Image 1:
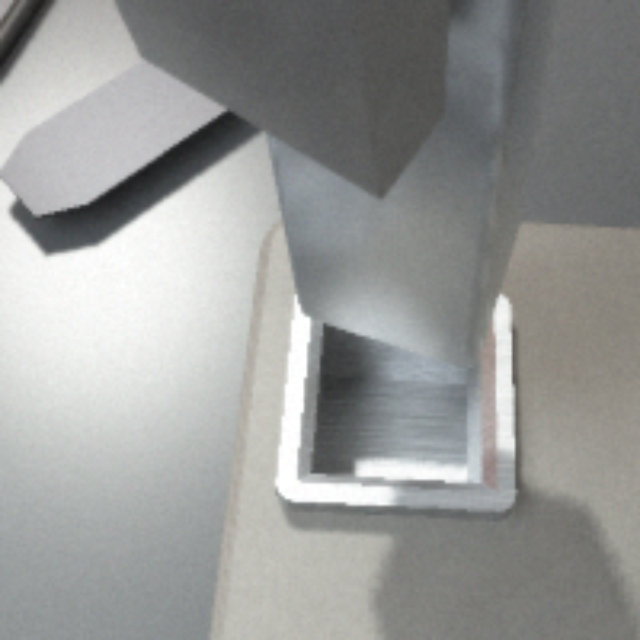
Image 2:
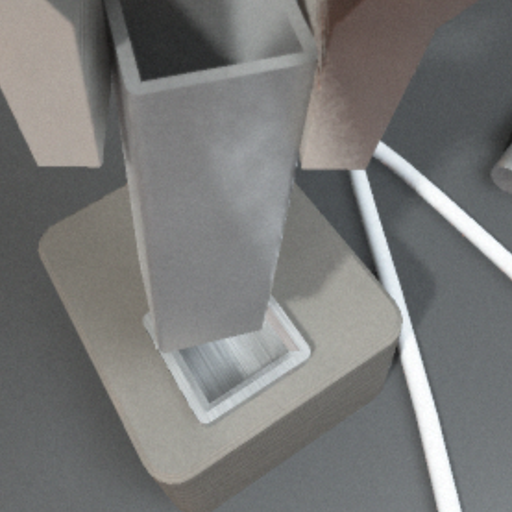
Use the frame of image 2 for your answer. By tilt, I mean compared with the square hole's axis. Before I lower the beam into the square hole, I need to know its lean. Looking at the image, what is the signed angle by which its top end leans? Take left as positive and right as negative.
-7°
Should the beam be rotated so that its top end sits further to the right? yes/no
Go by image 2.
no
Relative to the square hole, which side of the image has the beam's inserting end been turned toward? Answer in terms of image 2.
Left
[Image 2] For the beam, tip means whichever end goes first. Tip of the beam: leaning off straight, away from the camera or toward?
Away
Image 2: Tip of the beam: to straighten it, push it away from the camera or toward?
Toward
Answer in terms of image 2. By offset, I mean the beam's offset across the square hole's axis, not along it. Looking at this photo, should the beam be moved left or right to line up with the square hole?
It should be moved right.
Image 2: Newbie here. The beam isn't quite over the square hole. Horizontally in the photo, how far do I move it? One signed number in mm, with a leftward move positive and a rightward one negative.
-2.6 mm
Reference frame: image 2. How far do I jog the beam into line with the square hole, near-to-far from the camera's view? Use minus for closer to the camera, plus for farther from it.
+1.1 mm
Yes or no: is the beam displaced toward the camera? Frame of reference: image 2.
Yes
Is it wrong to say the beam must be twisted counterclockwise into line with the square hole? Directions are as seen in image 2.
No
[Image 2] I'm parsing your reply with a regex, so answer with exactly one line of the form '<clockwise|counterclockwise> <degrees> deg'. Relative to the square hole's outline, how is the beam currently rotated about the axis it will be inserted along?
clockwise 16 deg
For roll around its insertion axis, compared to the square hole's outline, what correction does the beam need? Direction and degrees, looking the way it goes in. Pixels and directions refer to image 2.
Counterclockwise 16°
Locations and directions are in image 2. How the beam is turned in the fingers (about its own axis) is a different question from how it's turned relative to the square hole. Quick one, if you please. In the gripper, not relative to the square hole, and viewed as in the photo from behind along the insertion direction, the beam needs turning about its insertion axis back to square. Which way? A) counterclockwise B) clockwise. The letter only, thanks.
B
